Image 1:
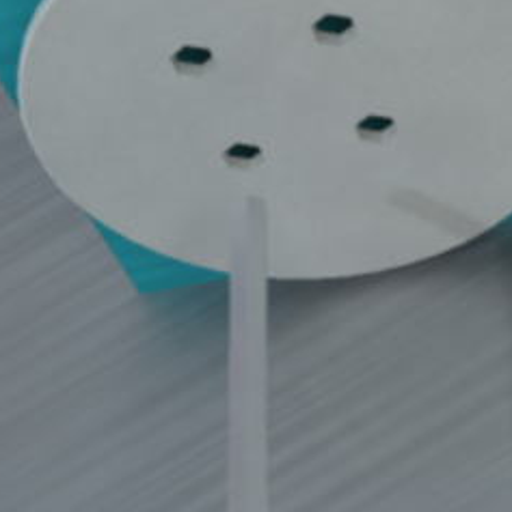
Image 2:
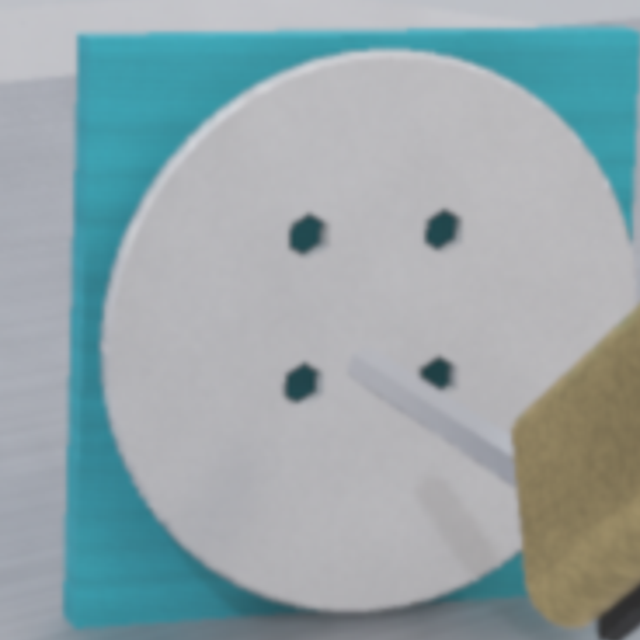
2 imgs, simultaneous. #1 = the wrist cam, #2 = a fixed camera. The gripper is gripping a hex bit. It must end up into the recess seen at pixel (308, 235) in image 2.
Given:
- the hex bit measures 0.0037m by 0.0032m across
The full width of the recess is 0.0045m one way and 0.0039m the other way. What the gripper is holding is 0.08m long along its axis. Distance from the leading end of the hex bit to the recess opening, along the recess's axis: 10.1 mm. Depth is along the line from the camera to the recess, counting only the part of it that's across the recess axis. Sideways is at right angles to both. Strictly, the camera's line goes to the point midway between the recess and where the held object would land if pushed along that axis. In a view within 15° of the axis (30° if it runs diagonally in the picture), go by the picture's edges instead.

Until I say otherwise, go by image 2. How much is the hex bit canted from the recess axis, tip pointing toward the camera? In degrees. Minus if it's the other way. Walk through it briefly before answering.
Tip at (364, 365)
30 mm back along its center line: (497, 451)
If it were straight, that would be at (497, 450)
The difference has a component of 0.3 px away from the camera
At about 10.76 px/mm, that's 0.3 / 10.76 = 0.0 mm
Its back end leans asin(0.0 / 30) = 0° that way
Answer: 0
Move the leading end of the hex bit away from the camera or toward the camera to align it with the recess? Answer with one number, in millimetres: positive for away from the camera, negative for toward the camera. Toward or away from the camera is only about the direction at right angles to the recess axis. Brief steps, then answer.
Image 2: tip at (364, 365), recess at (308, 235)
Image 1: tip at (249, 205), recess at (193, 61)
Let g be the gap along the axis, d the offset away from image 2's camera, and s the offset downward in image 2
s ≈ 7.7 mm
In image 2 it looks 10.3 mm out along the axis: 0.4 g + 0.92 d - 0.03 s = 10.3
In image 1 it looks 13.4 mm out along the axis: 0.72 g + 0.12 d + 0.68 s = 13.4
Solving: g = 10.2 mm, d = 7.0 mm
Answer: -7.0
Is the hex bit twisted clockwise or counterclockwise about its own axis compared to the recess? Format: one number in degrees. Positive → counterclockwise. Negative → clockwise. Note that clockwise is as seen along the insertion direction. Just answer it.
-13
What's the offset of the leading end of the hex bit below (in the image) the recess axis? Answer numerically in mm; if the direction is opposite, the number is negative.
7.7
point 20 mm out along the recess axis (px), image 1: (188, 226)
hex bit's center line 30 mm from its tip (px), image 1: (247, 472)
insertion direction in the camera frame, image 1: [-0.04, -0.83, 0.56]
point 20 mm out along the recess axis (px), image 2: (387, 280)
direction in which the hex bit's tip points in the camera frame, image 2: [-0.29, -0.12, 0.95]
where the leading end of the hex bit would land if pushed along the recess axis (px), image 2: (325, 340)
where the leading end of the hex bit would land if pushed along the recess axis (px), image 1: (249, 125)
